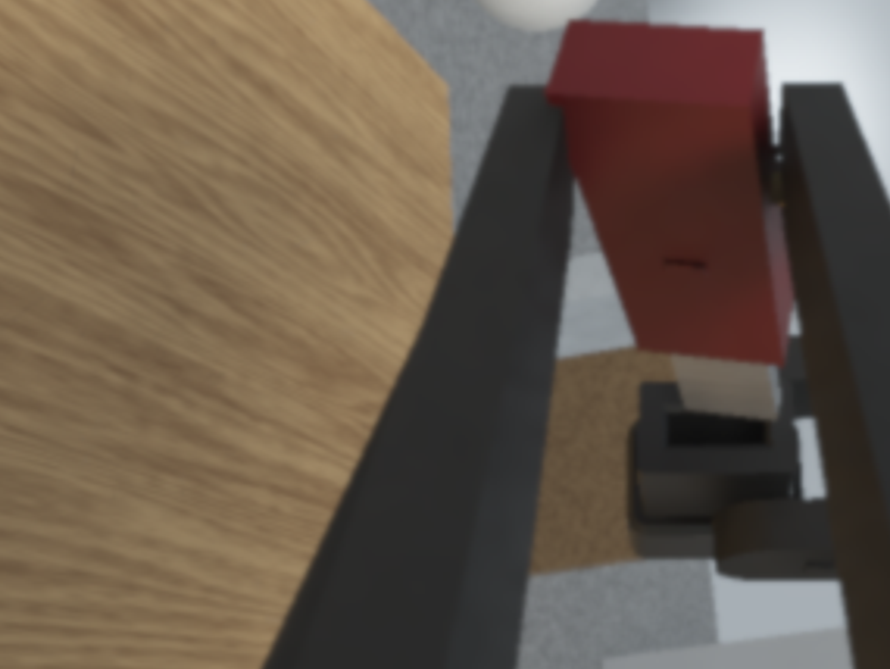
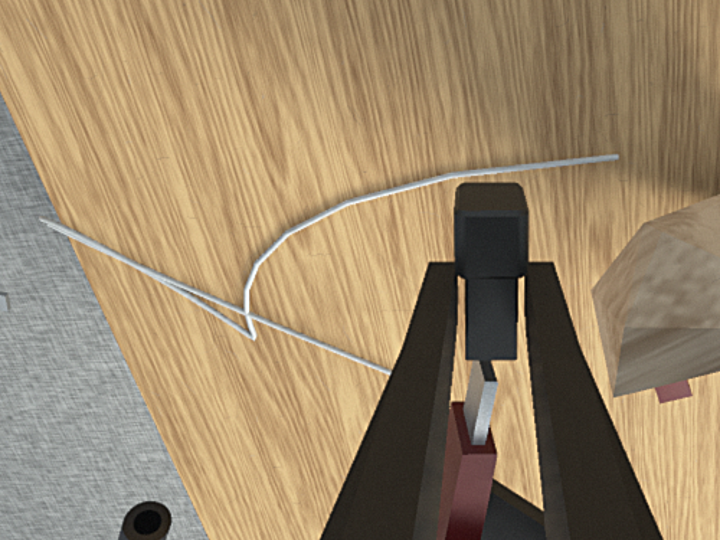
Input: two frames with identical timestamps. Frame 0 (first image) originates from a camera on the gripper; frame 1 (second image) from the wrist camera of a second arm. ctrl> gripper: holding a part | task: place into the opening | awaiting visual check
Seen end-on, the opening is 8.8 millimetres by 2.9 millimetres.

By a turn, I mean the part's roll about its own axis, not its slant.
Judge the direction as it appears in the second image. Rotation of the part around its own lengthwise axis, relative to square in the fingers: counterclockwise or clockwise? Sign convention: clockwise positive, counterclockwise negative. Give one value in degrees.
-11.7
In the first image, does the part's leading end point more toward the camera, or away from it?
away
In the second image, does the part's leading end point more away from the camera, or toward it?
toward
